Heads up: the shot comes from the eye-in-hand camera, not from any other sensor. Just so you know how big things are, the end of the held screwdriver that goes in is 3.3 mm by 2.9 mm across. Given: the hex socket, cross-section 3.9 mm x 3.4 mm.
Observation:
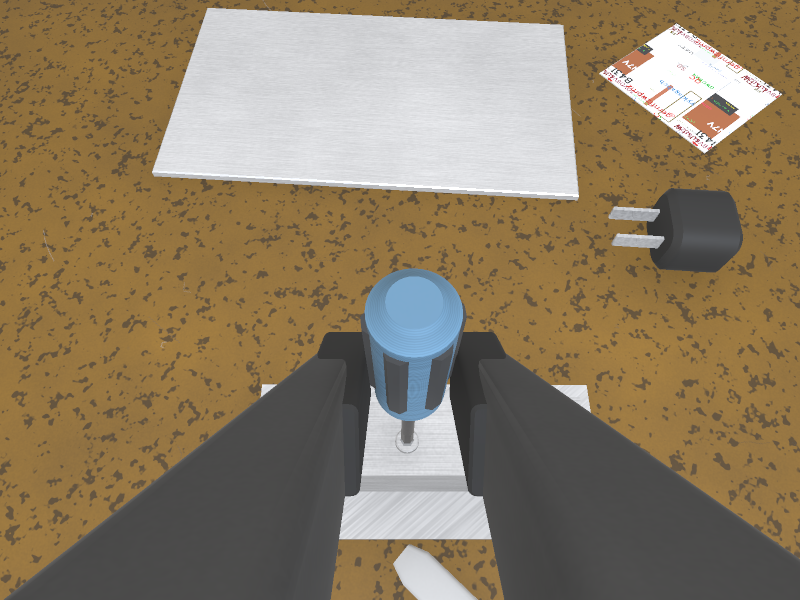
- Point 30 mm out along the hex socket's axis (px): (408, 412)
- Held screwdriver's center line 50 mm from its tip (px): (410, 381)
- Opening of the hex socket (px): (407, 439)
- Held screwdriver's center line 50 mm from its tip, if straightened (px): (410, 382)
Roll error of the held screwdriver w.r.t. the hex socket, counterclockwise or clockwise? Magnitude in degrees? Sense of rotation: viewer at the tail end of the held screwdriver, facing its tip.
0°
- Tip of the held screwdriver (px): (407, 438)
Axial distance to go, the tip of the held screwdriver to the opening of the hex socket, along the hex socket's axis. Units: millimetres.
Hard to tell from nearly end-on: about 0 to 11 mm. A look from the side would help.
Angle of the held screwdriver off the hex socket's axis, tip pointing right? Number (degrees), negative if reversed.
0
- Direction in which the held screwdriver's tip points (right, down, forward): [0.00, 0.45, 0.89]
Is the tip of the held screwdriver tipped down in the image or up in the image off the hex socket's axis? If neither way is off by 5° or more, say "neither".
neither
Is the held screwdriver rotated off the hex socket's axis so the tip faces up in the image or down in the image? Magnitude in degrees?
0°
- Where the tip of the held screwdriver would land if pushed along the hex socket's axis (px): (407, 440)
